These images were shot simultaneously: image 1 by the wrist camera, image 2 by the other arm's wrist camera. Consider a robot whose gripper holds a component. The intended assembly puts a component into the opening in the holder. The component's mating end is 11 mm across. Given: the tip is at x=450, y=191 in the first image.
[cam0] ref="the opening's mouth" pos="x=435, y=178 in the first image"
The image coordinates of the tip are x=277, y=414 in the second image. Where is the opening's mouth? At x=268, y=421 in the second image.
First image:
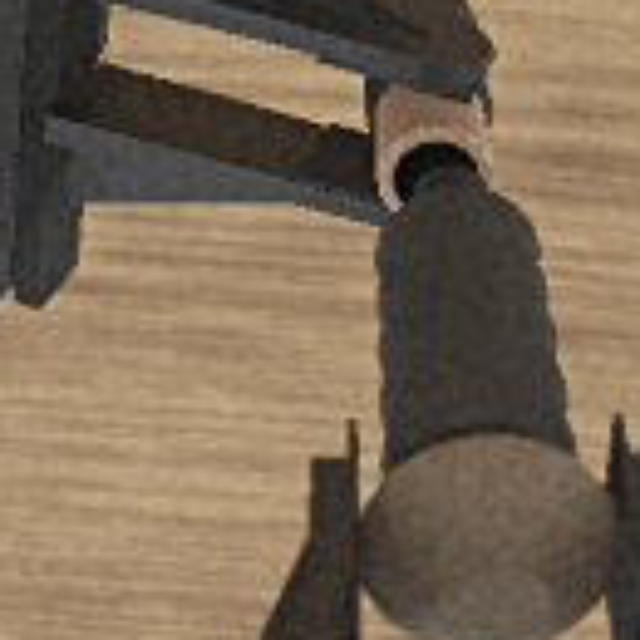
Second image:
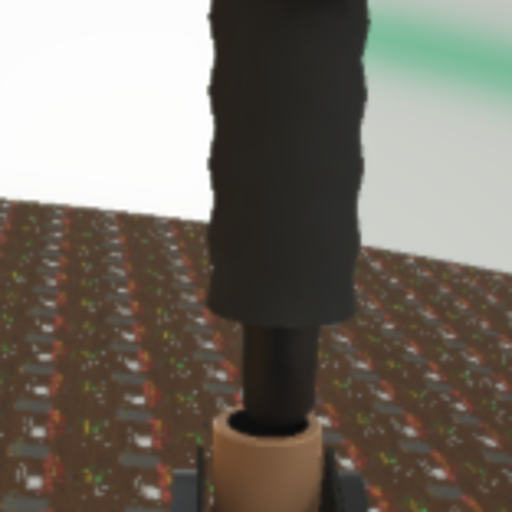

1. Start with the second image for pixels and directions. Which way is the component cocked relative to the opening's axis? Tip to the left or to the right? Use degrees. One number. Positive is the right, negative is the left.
0
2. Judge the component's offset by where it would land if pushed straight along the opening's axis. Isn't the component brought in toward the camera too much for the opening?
No
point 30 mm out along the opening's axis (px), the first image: x=447, y=304
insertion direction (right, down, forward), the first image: [-0.01, -0.69, 0.72]
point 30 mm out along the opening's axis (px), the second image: x=274, y=215
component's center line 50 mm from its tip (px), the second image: x=287, y=66
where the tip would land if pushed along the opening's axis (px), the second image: x=277, y=415
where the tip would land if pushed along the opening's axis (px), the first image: x=450, y=190
